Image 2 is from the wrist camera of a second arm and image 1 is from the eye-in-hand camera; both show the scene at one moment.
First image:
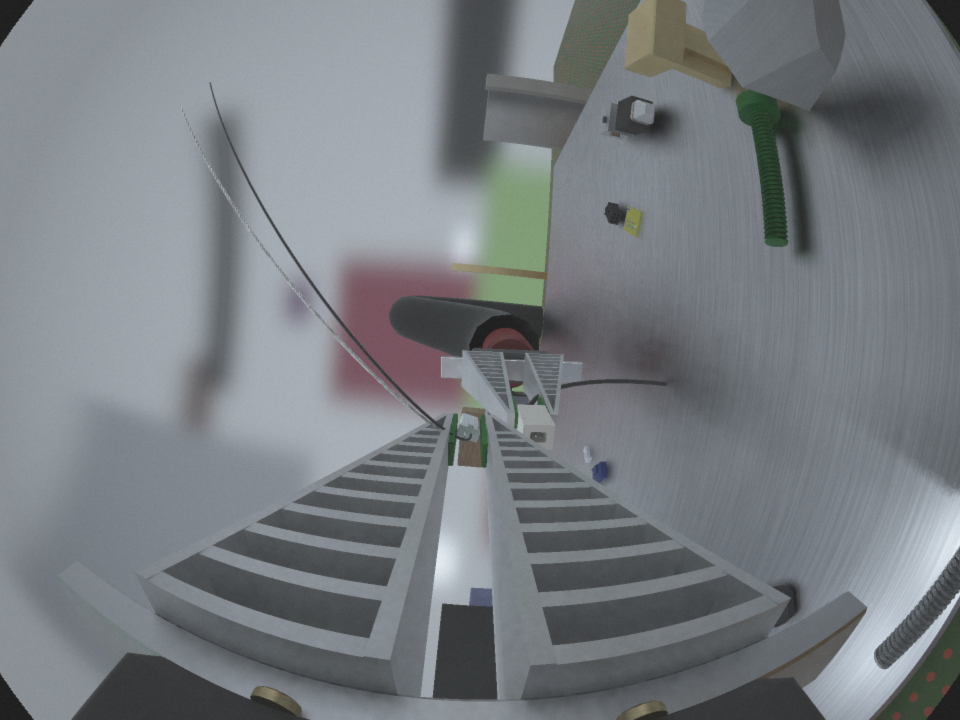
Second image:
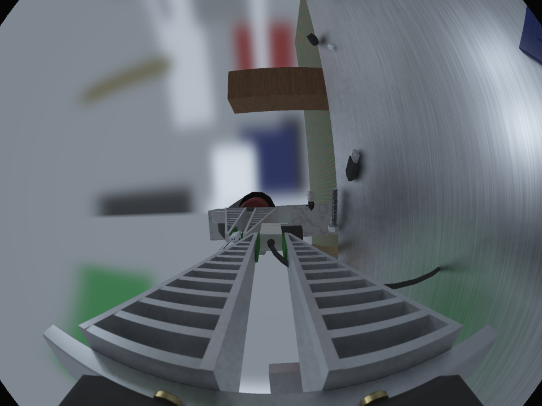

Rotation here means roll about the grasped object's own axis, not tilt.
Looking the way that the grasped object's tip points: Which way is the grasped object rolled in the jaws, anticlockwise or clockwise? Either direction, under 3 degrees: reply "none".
Clockwise
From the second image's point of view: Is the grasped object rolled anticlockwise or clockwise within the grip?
Anticlockwise
